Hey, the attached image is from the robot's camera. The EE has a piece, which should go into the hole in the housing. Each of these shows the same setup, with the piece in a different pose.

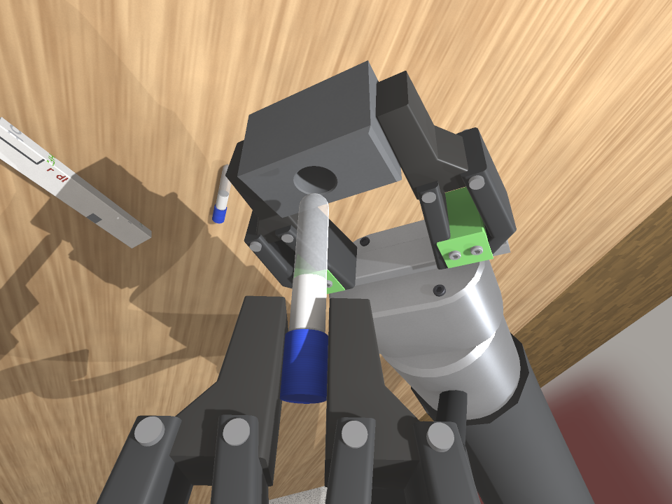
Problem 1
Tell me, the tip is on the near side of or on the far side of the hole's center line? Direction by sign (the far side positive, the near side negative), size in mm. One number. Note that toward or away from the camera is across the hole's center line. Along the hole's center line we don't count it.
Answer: 0

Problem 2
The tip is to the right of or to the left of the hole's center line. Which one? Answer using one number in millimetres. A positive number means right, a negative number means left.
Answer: 0
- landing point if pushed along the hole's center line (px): (315, 181)

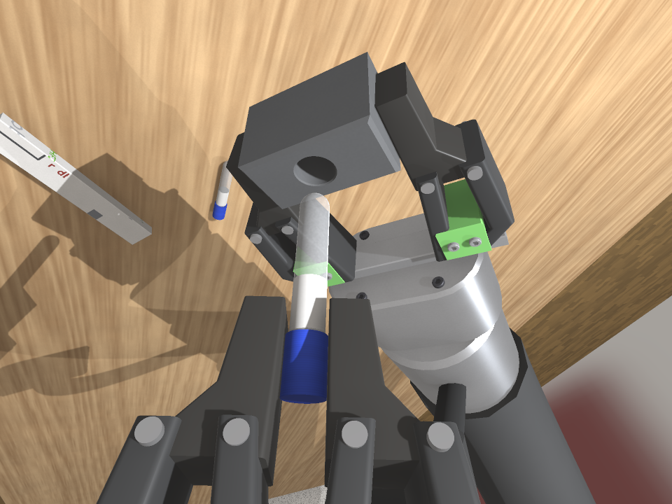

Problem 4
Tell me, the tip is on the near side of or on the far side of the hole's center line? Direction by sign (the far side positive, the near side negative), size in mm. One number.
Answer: 0

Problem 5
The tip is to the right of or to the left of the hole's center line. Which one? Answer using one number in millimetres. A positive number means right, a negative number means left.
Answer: 0
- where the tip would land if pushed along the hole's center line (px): (316, 172)

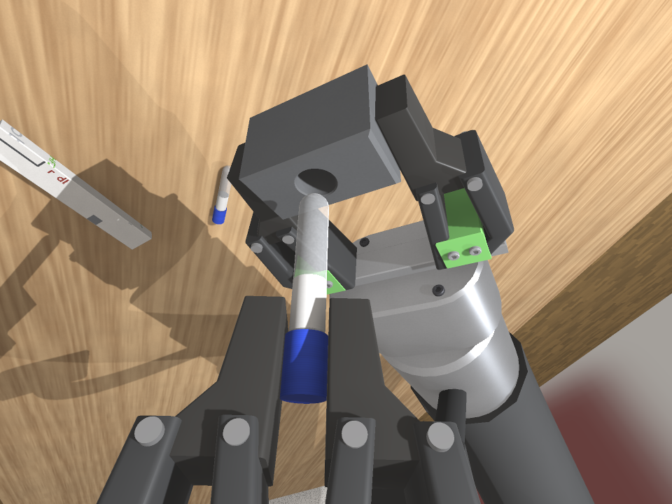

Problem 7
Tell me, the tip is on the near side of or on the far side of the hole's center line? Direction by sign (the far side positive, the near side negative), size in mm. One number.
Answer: -2

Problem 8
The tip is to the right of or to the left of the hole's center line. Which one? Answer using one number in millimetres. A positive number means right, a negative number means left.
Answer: 0
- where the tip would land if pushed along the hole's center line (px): (315, 179)

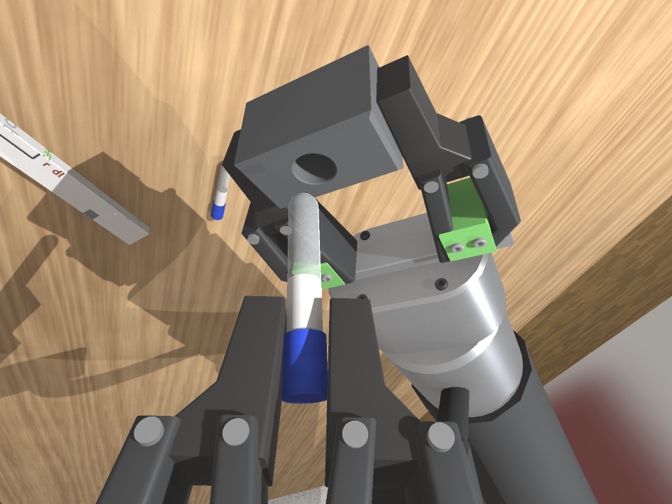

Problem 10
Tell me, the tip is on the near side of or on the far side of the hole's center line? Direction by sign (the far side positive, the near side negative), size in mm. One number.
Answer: +5

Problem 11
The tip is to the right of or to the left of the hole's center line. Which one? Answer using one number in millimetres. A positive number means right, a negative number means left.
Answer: -3
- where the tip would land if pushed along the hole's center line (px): (304, 179)

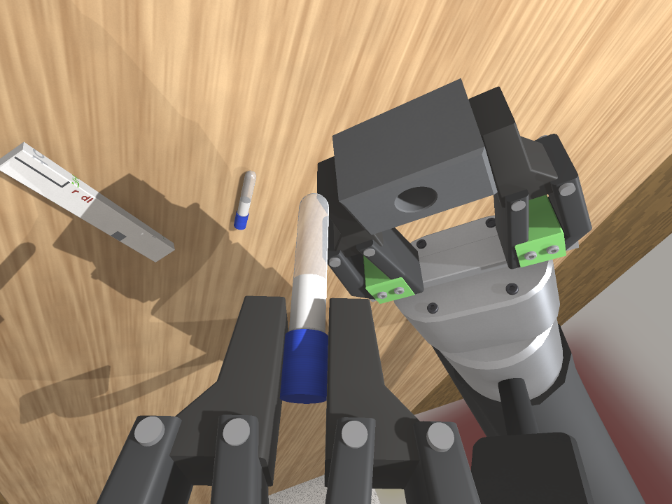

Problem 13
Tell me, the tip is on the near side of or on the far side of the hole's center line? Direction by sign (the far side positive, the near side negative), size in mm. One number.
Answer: -10

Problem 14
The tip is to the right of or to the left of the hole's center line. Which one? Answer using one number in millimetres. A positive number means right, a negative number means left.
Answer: -30
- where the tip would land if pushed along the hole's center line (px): (314, 196)

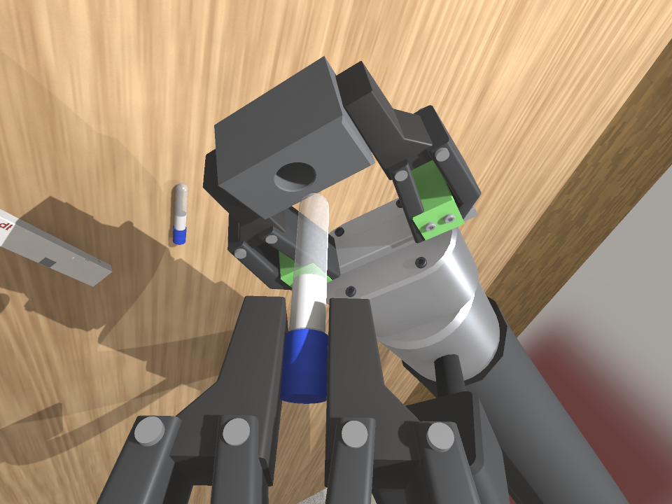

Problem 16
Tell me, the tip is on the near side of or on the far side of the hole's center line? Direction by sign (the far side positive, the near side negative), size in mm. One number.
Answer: -3

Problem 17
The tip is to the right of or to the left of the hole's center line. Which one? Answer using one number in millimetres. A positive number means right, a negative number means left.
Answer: +5
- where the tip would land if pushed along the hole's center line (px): (308, 168)

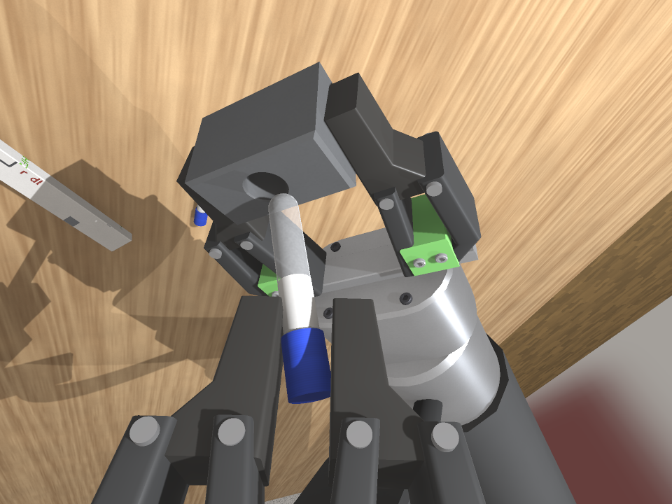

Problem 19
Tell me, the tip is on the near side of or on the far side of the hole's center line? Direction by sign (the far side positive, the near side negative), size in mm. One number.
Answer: +1

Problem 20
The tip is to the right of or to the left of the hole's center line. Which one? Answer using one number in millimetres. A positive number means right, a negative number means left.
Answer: +5
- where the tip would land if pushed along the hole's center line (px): (282, 192)

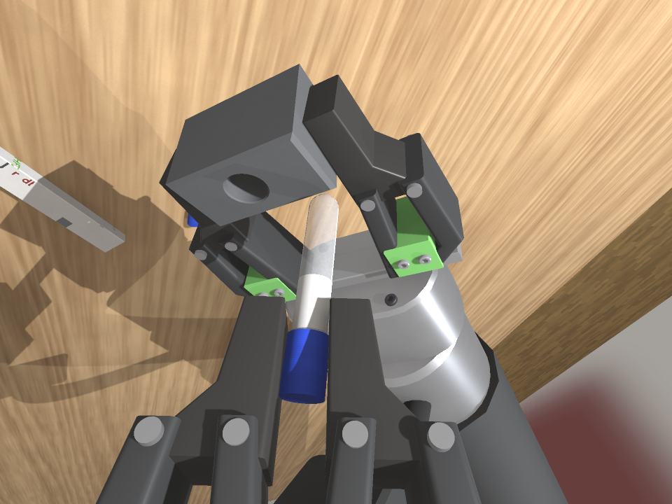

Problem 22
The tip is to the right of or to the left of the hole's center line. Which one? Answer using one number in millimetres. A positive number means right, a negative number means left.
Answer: +23
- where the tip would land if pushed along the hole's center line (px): (325, 195)
